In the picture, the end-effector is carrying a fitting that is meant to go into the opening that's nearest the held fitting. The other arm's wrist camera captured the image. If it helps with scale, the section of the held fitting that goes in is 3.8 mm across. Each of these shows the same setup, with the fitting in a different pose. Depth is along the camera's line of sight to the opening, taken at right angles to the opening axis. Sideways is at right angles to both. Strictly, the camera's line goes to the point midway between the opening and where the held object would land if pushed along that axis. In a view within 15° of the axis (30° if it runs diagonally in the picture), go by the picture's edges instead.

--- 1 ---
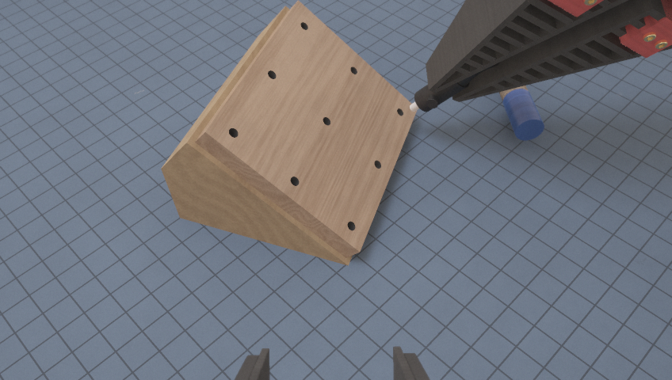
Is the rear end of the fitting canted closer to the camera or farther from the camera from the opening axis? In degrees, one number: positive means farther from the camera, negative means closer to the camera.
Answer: 0
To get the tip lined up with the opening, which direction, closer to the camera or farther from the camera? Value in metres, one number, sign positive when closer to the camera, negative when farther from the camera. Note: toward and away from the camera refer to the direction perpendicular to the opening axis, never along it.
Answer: 0.0022
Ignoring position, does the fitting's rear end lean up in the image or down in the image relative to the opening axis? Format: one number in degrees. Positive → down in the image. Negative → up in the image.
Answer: 0
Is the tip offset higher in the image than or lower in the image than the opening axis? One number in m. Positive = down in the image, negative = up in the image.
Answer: 0.0017
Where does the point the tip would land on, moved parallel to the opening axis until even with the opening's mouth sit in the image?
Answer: (404, 113)
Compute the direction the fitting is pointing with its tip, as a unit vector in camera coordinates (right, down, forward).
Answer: [-0.58, 0.34, 0.74]
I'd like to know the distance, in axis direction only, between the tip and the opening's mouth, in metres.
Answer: 0.0057 m

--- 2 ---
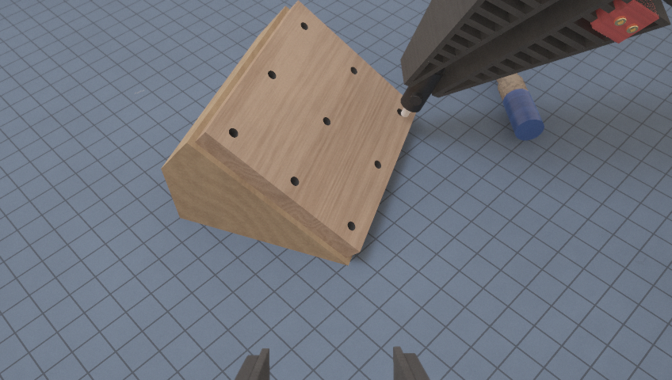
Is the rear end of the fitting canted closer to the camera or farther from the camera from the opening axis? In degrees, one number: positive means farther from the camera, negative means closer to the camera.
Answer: -2
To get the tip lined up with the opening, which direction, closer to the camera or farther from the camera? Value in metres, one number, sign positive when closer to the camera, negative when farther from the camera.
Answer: 0.0001
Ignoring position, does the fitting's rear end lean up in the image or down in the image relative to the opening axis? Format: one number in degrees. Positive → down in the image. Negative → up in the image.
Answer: -19
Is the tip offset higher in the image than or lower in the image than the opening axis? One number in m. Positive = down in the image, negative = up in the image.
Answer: 0.0020
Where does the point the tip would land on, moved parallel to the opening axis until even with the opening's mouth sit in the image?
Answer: (402, 115)
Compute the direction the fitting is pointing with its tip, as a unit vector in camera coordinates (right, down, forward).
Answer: [-0.34, 0.58, 0.74]
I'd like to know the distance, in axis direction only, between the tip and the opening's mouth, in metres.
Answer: 0.0012 m

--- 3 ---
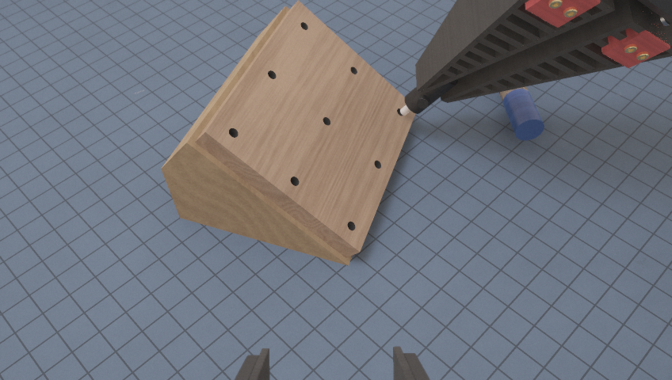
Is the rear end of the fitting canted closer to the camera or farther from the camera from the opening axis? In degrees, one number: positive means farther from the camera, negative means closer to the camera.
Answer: 5
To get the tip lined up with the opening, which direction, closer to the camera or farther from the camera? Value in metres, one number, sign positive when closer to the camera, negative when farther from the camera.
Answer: 0.0010
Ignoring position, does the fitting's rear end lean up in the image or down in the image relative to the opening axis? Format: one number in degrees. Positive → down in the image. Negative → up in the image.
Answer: -5
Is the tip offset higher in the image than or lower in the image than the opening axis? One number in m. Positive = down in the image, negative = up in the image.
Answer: 0.0008
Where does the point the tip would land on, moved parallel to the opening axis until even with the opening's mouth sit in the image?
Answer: (402, 112)
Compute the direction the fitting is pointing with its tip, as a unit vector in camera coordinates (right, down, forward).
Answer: [-0.58, 0.44, 0.69]
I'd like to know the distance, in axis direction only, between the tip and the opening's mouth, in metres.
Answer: 0.0005 m

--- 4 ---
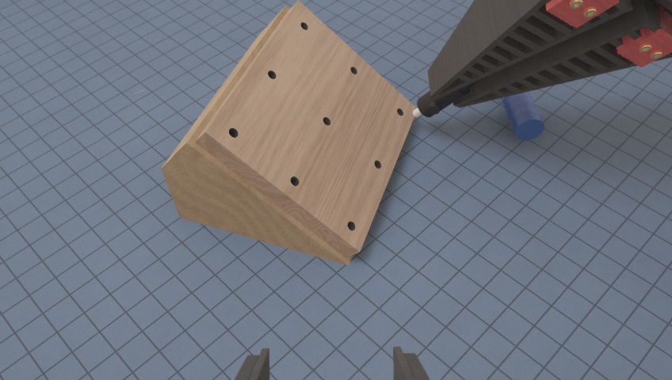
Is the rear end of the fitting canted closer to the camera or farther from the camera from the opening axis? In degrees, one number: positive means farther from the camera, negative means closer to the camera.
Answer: -2
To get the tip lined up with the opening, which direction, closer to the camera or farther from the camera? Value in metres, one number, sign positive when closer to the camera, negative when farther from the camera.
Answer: 0.0084
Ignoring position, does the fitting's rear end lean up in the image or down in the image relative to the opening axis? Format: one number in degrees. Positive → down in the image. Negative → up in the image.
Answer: -1
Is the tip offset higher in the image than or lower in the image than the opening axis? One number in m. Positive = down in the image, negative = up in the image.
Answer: 0.0049
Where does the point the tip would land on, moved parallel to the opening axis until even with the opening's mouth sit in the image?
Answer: (414, 114)
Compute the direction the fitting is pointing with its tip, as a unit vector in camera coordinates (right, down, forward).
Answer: [-0.55, 0.34, 0.76]
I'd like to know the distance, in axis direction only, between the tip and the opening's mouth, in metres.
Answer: 0.0007 m

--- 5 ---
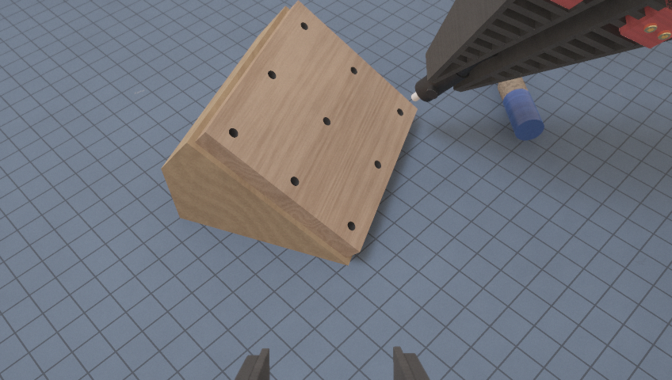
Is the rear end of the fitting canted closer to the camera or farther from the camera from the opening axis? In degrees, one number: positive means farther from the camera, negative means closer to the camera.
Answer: -5
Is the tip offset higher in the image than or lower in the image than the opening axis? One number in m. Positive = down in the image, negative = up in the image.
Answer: -0.0019
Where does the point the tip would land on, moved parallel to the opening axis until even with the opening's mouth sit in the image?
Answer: (399, 108)
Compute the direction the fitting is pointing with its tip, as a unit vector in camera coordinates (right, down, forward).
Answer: [-0.52, 0.30, 0.80]
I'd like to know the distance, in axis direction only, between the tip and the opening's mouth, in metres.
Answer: 0.0109 m

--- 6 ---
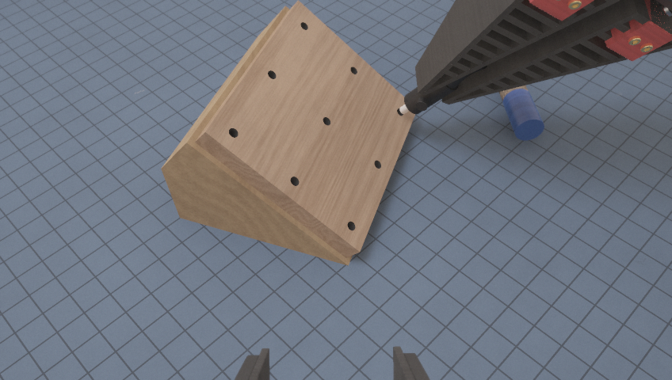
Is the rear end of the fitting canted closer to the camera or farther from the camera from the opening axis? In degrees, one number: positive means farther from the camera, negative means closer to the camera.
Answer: 0
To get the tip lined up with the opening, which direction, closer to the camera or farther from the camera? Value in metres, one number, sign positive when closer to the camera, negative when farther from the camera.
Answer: 0.0000
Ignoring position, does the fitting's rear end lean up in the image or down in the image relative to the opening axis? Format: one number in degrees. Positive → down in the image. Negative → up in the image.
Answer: 0
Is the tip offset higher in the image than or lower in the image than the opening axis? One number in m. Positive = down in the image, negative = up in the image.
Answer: 0.0000
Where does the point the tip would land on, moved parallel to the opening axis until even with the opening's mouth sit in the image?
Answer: (400, 112)
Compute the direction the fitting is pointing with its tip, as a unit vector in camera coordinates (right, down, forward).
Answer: [-0.58, 0.34, 0.74]
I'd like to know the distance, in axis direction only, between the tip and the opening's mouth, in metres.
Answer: 0.0017 m

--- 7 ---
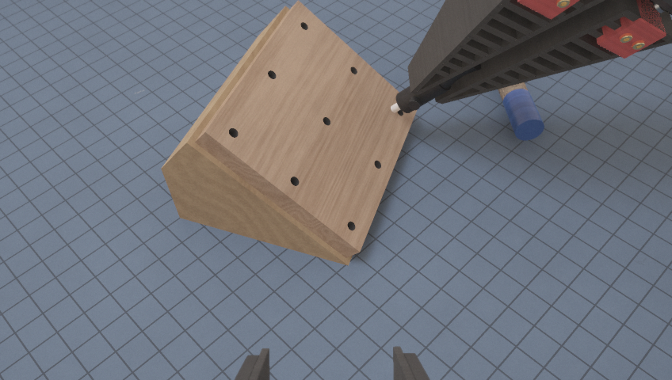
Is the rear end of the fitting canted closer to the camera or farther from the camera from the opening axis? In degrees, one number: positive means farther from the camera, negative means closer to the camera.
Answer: 2
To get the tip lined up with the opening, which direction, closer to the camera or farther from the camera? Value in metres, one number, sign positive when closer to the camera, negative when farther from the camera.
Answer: -0.0039
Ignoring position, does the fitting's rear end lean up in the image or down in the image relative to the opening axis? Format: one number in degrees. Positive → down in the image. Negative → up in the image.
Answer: 2
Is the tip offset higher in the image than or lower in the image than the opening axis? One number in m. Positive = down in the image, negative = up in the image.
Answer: -0.0030
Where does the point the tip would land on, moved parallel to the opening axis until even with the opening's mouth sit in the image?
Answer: (392, 109)
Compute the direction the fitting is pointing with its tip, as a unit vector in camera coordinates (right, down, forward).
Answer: [-0.62, 0.32, 0.71]
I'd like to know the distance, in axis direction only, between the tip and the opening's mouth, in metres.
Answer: 0.0006 m

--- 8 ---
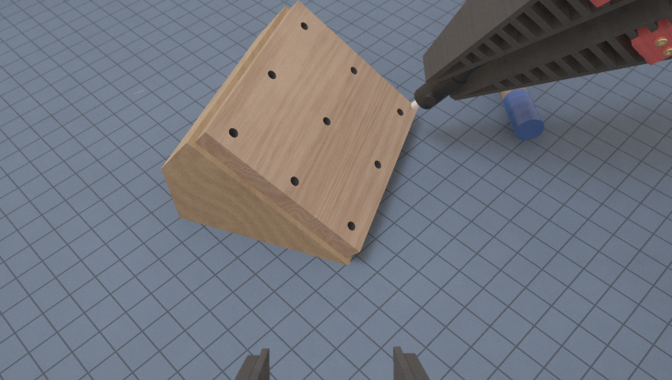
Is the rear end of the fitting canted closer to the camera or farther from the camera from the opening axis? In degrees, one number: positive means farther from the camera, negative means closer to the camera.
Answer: -6
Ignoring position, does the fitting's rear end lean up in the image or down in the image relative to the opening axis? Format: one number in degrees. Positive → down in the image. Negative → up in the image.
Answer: -3
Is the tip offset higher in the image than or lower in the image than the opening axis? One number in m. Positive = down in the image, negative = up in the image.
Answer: 0.0013
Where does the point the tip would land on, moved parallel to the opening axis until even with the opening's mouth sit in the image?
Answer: (401, 114)
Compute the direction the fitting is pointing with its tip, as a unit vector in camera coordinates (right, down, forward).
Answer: [-0.49, 0.34, 0.80]
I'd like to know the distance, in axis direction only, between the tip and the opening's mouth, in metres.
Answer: 0.0092 m
